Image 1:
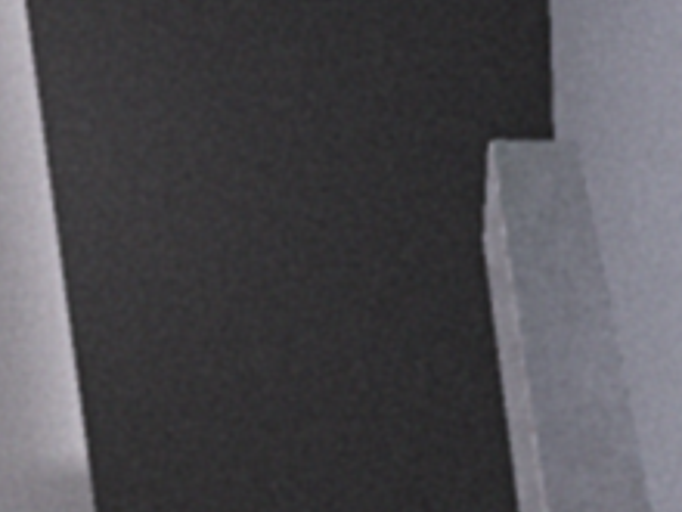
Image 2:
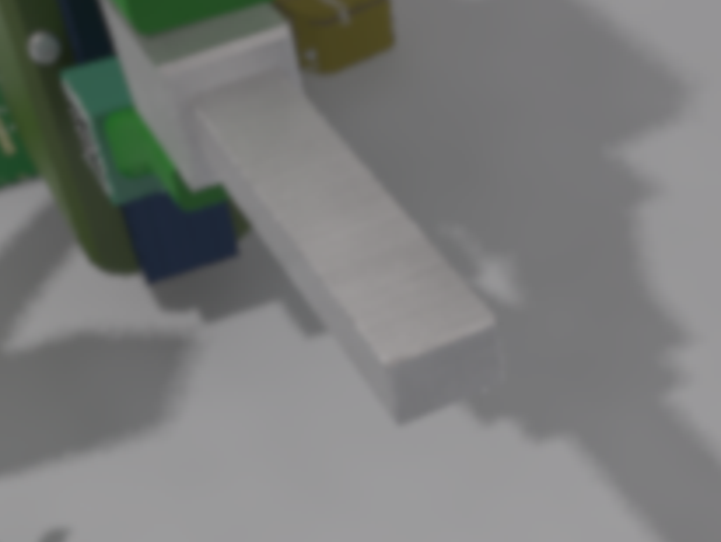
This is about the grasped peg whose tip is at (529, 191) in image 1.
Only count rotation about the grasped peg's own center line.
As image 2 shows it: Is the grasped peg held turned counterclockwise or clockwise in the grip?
counterclockwise
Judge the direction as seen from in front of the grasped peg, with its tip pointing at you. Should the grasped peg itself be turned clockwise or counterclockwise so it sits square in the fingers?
clockwise
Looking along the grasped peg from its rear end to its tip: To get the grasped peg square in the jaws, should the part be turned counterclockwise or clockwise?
counterclockwise
